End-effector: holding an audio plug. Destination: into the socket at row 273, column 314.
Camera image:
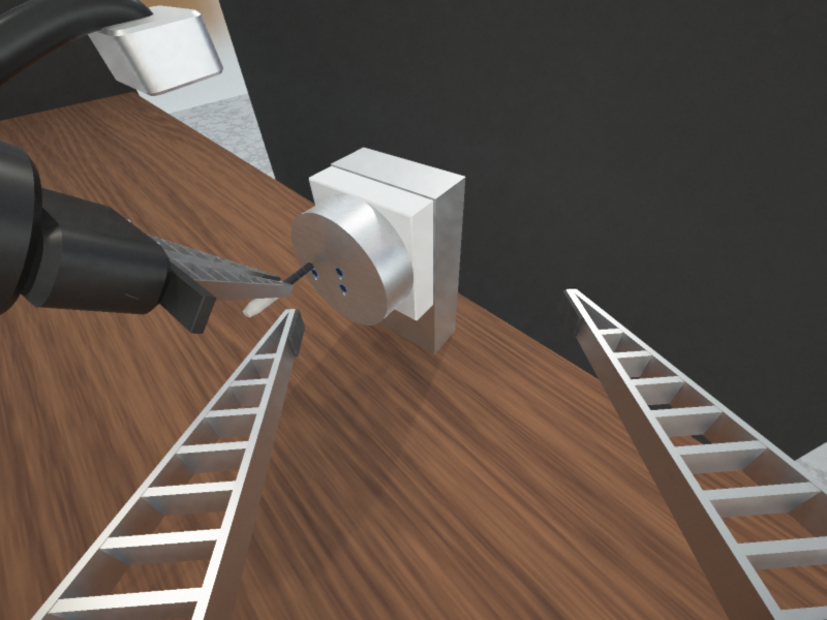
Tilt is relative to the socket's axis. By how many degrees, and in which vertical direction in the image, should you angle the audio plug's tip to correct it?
2° down
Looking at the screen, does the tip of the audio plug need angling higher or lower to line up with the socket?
Lower
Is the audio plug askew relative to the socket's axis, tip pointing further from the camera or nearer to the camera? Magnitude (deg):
further, 3 deg
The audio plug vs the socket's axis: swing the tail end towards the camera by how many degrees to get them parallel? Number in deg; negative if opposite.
-3
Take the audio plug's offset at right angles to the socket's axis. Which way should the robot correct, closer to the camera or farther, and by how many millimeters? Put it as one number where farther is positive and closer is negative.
+10 mm
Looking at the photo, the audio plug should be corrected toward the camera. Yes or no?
No
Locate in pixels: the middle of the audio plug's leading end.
(311, 264)
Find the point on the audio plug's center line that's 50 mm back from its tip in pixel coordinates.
(262, 301)
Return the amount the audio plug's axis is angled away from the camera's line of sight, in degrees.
62 deg
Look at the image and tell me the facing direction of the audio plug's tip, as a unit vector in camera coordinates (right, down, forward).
[0.55, -0.61, 0.57]
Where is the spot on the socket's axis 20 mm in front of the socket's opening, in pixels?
(295, 286)
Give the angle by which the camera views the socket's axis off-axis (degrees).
65 deg
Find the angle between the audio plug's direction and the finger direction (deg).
45 deg
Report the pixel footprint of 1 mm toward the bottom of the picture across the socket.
1.2
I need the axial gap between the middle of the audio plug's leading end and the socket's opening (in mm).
2 mm
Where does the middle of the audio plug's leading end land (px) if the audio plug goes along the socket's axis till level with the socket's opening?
(314, 263)
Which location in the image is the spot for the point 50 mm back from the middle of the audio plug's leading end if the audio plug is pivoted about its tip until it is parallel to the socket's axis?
(259, 300)
